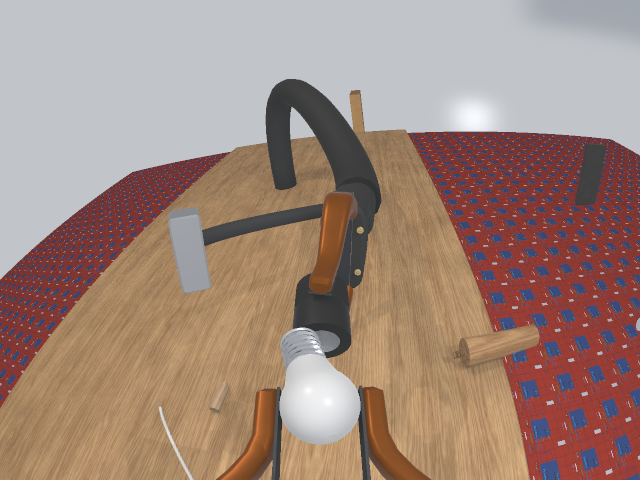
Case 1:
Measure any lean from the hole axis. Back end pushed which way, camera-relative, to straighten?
Away from the camera.

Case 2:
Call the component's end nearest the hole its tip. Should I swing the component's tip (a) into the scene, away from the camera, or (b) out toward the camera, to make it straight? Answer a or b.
b

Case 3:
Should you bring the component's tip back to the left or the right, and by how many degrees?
The right, 15°

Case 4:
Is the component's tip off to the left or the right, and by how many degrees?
The left, 15°

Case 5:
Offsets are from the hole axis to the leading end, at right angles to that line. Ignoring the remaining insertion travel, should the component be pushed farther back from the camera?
Yes.

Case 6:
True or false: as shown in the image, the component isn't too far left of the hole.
False
